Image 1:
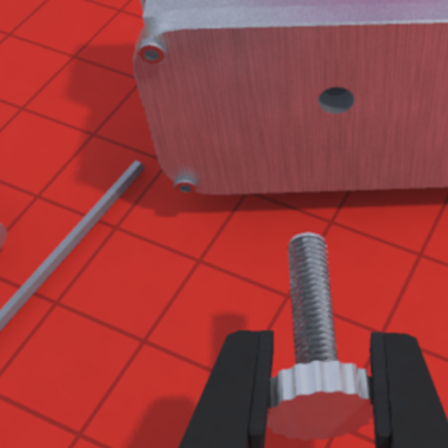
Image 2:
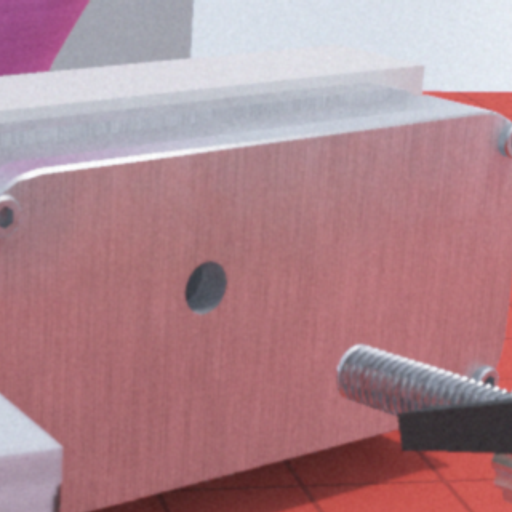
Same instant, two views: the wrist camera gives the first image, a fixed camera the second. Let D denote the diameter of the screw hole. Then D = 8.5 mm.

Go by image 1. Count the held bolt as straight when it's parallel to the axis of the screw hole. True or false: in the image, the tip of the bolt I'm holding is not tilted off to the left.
False

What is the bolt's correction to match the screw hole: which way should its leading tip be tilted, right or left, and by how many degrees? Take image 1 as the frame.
Right, 2.8 degrees

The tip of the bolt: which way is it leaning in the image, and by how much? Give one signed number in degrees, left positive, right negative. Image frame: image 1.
2.8°

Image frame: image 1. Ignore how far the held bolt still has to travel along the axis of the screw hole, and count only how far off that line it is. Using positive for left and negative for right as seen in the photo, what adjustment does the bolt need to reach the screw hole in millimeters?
-7.5 mm

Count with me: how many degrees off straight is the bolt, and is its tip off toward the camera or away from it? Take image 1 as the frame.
1.6 degrees, away from the camera.

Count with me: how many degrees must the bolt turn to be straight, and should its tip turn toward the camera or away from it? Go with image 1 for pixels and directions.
1.6 degrees, toward the camera.

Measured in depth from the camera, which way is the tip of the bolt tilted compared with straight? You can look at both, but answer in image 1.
Away from the camera
